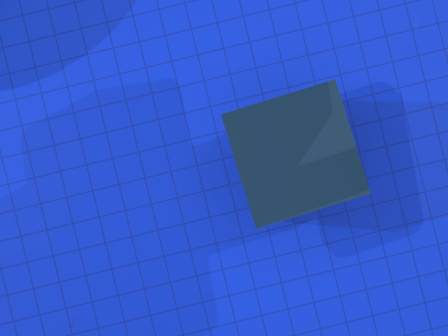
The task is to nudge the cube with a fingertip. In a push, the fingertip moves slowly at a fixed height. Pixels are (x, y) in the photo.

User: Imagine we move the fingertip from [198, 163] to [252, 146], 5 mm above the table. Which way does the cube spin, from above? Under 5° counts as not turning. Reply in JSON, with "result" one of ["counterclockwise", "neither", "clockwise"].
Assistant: {"result": "clockwise"}
